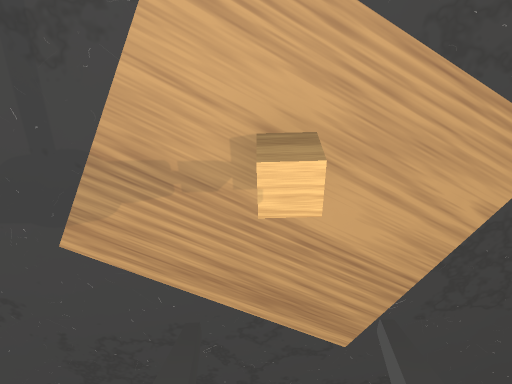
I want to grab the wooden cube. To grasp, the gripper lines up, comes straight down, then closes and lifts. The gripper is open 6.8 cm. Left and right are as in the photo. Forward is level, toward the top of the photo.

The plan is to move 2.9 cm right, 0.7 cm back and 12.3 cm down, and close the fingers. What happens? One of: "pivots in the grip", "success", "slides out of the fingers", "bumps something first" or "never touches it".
bumps something first

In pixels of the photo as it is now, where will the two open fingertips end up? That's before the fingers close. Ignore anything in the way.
(266, 178) and (367, 176)

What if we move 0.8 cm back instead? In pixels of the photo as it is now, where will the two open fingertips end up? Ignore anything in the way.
(202, 339) and (374, 337)

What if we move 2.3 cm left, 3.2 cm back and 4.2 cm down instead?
(172, 296) and (301, 294)
